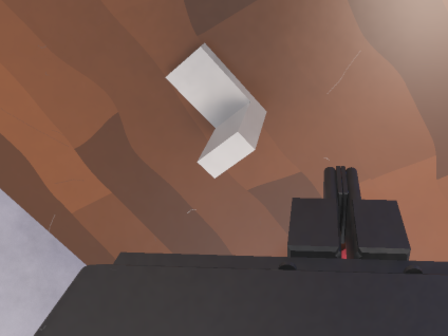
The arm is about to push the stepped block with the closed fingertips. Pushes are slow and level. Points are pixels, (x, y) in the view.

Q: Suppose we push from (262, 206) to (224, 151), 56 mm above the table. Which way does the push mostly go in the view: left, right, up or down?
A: up

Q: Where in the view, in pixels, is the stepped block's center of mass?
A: (225, 117)

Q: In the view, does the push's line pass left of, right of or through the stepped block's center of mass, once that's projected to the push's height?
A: Through it

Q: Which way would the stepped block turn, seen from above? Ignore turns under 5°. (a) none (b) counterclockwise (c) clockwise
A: a
